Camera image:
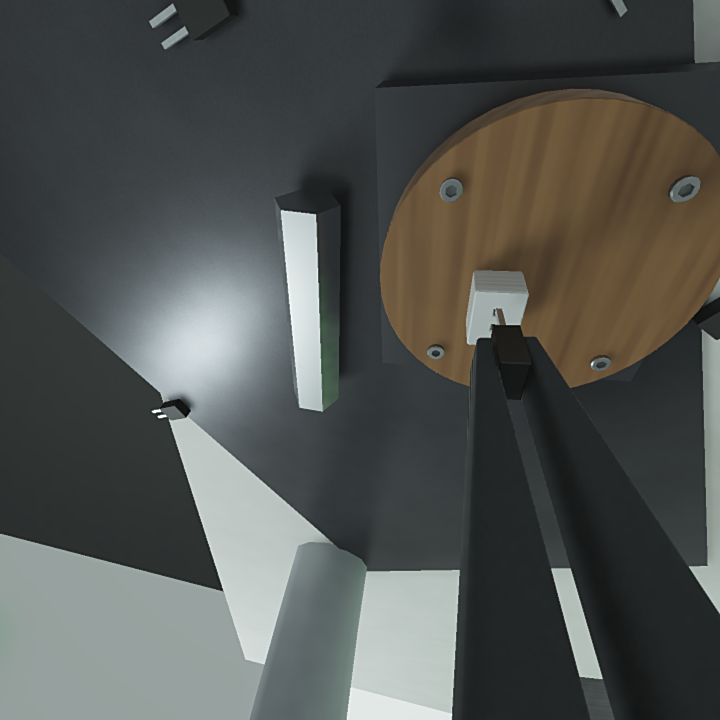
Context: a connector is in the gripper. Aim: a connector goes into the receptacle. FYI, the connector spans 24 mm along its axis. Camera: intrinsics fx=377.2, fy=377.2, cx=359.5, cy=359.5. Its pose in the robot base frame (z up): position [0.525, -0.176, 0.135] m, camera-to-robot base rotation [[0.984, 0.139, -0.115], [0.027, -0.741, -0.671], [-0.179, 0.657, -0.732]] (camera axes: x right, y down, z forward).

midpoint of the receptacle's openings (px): (496, 320)
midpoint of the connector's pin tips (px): (497, 318)
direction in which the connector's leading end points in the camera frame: [0.15, -0.65, 0.75]
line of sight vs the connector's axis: 35°
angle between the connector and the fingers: 10°
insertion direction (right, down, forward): [0.18, -0.66, 0.73]
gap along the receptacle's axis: 5.8 mm
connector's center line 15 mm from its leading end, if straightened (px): (502, 355)
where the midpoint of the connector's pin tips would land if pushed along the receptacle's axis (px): (495, 306)

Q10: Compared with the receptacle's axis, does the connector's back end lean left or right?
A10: right

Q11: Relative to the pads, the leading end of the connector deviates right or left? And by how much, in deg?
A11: right, 5°

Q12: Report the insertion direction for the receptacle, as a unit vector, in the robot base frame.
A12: [0.00, 0.00, -1.00]

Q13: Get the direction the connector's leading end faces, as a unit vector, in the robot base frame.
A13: [-0.03, -0.02, -1.00]

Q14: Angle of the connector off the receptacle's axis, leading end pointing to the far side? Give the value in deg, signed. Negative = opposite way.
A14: 0

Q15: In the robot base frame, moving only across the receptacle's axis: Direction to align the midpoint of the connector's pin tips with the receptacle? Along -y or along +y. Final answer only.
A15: -y

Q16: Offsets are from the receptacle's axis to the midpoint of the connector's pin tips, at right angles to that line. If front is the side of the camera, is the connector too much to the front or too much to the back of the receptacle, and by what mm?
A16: Too much to the front, 4.7 mm.

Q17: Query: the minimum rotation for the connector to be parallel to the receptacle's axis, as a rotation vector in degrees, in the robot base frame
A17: [1, -2, 0]

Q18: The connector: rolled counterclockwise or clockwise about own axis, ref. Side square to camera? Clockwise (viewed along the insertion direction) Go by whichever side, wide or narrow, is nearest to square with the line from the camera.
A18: clockwise
